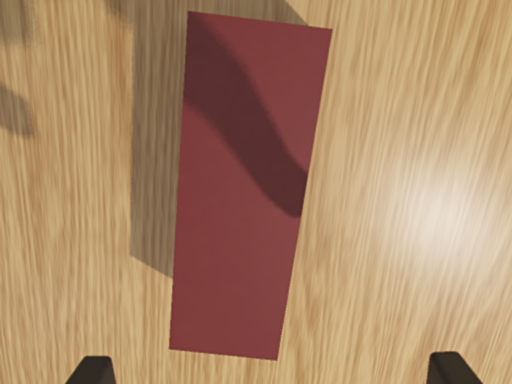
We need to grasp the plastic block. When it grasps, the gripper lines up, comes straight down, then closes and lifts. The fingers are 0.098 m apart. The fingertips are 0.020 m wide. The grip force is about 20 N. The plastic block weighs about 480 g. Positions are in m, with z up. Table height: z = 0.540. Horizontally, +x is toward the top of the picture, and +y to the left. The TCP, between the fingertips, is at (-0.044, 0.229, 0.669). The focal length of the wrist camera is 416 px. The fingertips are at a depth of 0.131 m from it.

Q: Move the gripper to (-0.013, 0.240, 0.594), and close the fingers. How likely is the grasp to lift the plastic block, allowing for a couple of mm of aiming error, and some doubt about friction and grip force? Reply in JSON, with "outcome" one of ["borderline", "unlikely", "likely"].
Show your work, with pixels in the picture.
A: Open fingertips: (136, 204) and (349, 199)
Their height above the table: 0.054 m
Way in: clear.
The fingers overlap it by 0.004 m from their tips.
Width at the pads: 0.059 m
Once gripped, the pads press on it about 10° from head-on.
Weight: about 480 g
Center of mass: (242, 190), 0.004 m horizontally from the middle of where it's gripped
The pads can hold that.
Answer: {"outcome": "likely"}
